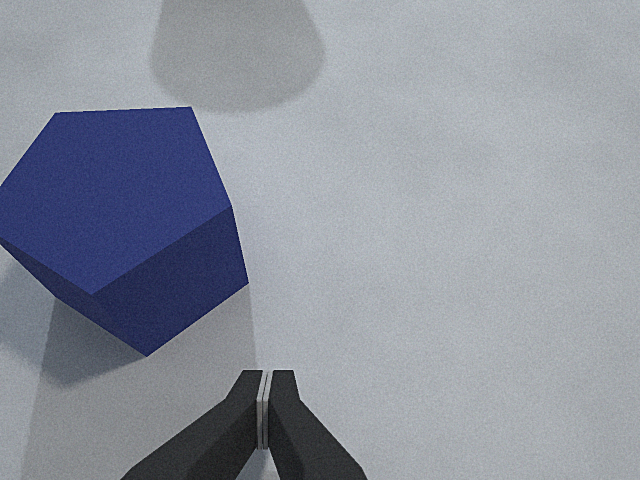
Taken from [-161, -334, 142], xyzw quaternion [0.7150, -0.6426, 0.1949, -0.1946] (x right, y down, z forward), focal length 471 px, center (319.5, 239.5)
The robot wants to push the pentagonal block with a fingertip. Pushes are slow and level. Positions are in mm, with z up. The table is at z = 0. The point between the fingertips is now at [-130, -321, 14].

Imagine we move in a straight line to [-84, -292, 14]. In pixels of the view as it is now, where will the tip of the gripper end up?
[201, 235]

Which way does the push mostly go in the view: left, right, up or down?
up

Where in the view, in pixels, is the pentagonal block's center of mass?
[136, 227]

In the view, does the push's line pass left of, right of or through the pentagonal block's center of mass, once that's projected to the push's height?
Right of it

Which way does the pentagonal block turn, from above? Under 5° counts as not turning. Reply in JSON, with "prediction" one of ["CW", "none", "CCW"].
{"prediction": "CCW"}

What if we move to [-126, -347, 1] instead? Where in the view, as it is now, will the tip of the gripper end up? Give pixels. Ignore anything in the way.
[359, 398]

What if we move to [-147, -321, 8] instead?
[259, 466]
